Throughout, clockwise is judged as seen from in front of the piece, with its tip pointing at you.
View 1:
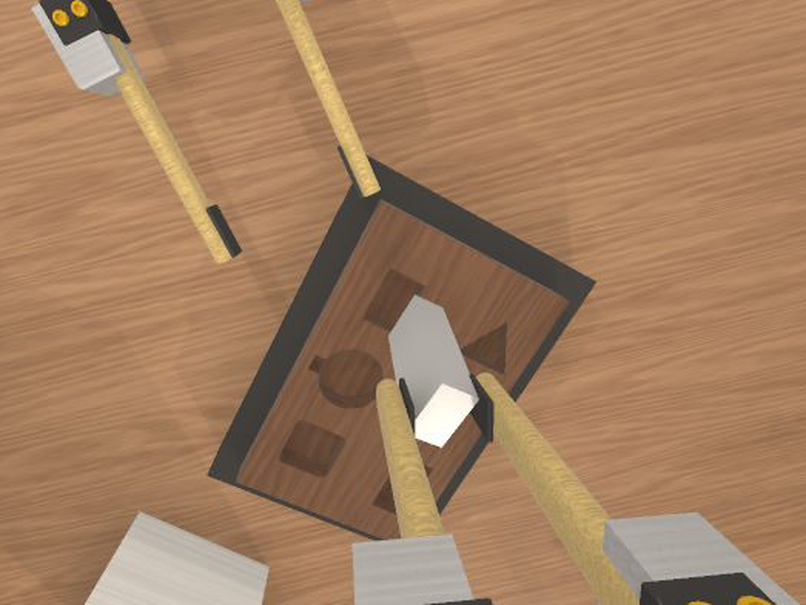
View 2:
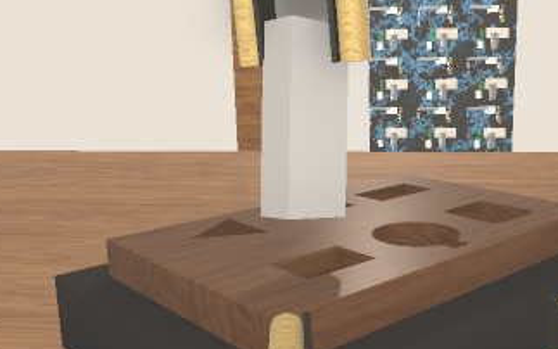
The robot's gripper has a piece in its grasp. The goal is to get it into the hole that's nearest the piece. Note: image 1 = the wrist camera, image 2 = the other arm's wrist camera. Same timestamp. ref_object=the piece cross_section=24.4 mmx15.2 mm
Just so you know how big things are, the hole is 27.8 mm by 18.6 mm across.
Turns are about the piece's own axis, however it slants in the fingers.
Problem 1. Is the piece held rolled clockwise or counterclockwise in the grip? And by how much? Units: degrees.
counterclockwise, 29°
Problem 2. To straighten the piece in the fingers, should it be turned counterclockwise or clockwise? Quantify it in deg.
clockwise, 29°
